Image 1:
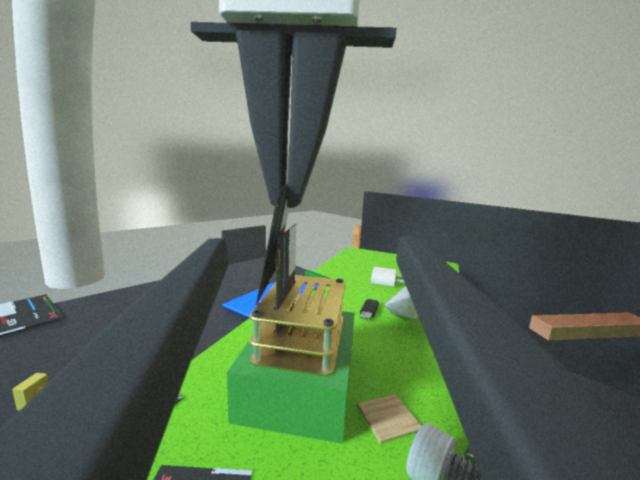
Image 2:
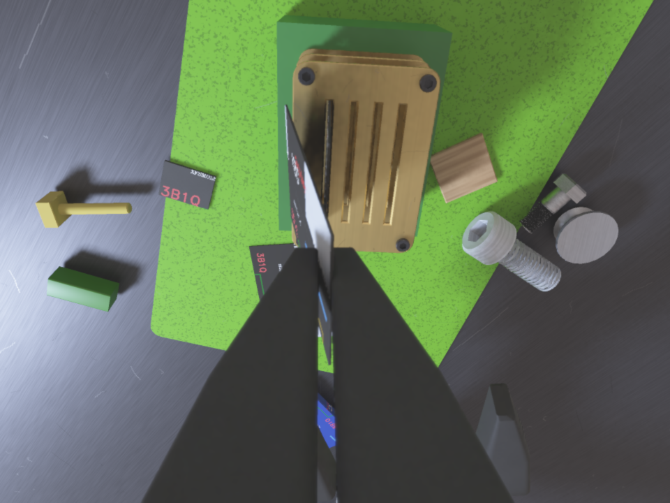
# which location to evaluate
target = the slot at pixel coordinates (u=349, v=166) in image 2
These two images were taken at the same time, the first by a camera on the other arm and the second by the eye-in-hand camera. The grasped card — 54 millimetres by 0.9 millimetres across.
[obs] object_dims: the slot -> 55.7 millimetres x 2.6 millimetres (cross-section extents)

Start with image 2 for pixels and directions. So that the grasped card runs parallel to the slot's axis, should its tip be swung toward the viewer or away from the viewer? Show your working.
Tip at [289, 165]
50 mm back along its center line: [309, 234]
If it were straight, that would be at [277, 218]
The difference has a component of 16.6 px away from the viewer
At about 2.55 px/mm, that's 16.6 / 2.55 = 6.5 mm
Its rear end leans asin(6.5 / 50) = 7° that way, so its tip points toward the viewer
So: away

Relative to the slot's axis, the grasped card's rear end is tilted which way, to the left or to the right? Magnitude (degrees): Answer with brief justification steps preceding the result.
Tip at [289, 165]
50 mm back along its center line: [309, 234]
If it were straight, that would be at [277, 218]
The difference has a component of 32.5 px to the right
At about 2.91 px/mm, that's 32.5 / 2.91 = 11.2 mm
Its rear end leans asin(11.2 / 50) = 13° that way, so its tip points to the left
So: right, 13°

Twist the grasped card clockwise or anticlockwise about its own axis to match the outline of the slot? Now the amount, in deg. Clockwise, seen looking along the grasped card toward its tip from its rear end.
clockwise, 3°

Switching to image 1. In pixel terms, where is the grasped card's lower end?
[266, 286]

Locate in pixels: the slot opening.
[298, 294]

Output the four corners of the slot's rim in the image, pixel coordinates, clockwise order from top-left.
[304, 281], [307, 282], [291, 311], [287, 310]

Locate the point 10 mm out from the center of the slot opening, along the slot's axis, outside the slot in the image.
[299, 283]

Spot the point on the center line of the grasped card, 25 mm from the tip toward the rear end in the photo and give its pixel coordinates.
[272, 259]

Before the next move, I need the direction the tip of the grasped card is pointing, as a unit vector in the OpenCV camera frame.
[-0.24, 0.89, 0.39]

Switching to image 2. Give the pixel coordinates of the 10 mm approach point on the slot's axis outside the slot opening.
[350, 175]

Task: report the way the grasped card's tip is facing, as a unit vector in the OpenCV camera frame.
[-0.22, -0.63, 0.75]

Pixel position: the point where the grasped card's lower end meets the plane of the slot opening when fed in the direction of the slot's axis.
[289, 161]

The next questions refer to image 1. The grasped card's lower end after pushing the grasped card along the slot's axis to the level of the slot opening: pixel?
[266, 290]

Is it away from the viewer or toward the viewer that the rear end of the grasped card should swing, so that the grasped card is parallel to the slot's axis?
away
